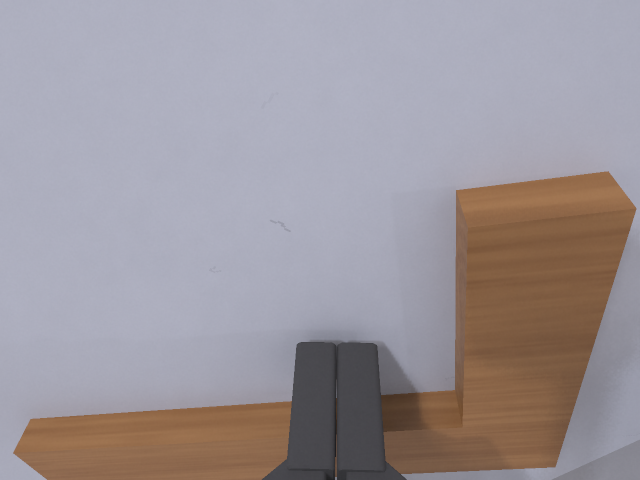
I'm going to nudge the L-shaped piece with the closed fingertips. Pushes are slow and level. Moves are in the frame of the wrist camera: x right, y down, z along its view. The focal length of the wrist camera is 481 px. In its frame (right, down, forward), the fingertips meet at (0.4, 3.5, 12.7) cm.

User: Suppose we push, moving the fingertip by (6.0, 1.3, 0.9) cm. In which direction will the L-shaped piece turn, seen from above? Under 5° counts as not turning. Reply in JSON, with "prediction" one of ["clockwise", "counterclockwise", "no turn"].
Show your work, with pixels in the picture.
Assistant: The push goes from (336, 372) to (548, 410).
In the picture, it goes mostly right.
The center of mass is at (338, 413). Projected to the push's height, it's at (338, 408).
The push's line passes above the center of mass.
Pushing right, above the center of mass, turns it clockwise.
Answer: {"prediction": "clockwise"}

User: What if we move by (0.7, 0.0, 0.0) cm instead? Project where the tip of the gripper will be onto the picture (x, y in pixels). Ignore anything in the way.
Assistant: (363, 372)
